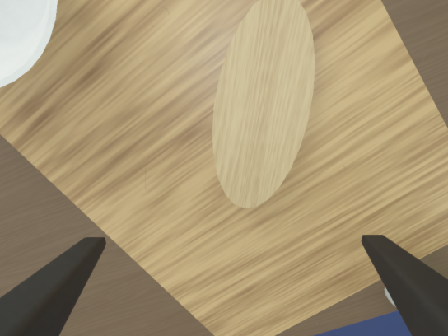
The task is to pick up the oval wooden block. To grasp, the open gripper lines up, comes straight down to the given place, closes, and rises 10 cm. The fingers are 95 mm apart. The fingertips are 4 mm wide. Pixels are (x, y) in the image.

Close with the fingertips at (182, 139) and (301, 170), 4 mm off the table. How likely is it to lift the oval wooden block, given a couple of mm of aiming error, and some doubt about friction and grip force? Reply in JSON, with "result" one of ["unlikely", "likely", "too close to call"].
{"result": "likely"}
